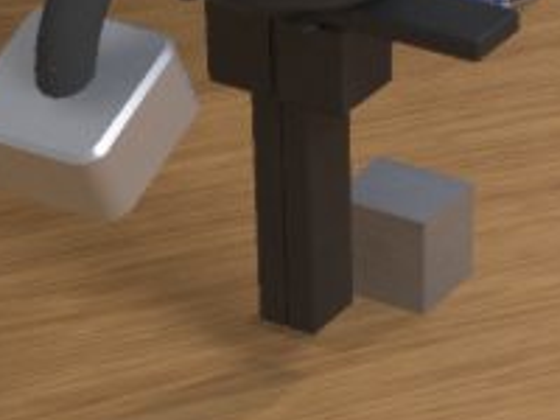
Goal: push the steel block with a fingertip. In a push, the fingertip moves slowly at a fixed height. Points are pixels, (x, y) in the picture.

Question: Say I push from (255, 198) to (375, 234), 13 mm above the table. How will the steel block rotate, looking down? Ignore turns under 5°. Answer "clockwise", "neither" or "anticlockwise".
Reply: neither
